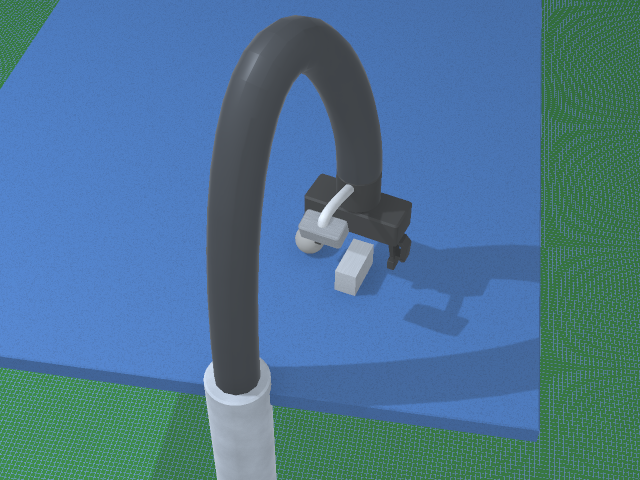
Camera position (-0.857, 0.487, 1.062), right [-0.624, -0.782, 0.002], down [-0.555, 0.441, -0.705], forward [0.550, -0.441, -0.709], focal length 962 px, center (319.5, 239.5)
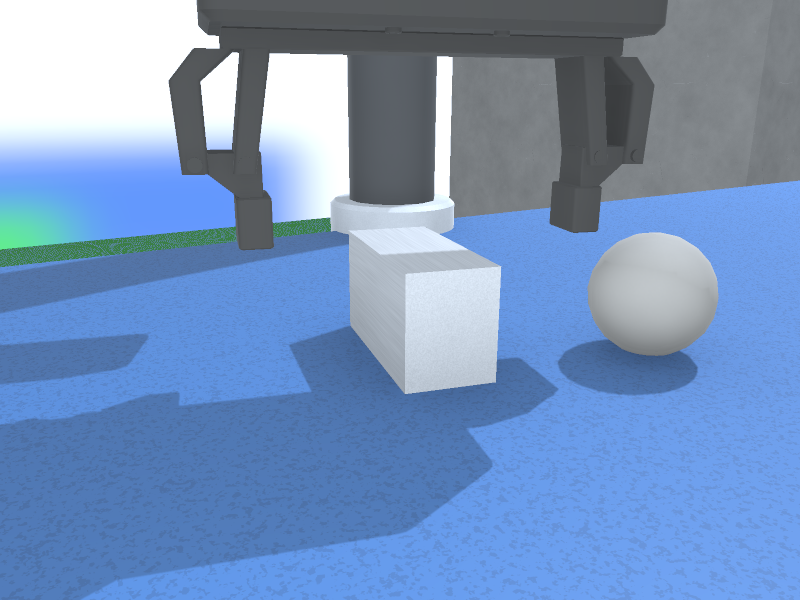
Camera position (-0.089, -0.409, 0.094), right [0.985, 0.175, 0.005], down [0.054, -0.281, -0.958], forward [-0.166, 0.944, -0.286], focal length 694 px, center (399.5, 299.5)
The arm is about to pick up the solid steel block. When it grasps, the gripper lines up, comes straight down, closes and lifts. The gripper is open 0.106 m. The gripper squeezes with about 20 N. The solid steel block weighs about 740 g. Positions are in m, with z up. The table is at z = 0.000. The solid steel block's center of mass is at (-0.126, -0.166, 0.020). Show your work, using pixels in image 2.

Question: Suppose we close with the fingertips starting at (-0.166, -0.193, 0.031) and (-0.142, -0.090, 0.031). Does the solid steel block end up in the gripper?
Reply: Open fingertips: (285, 285) and (406, 231)
Their height above the table: 0.031 m
Way in: clear.
The fingers overlap it by 0.009 m from their tips.
They meet a corner or a slope.
That's too steep for friction to hold.
Answer: No.
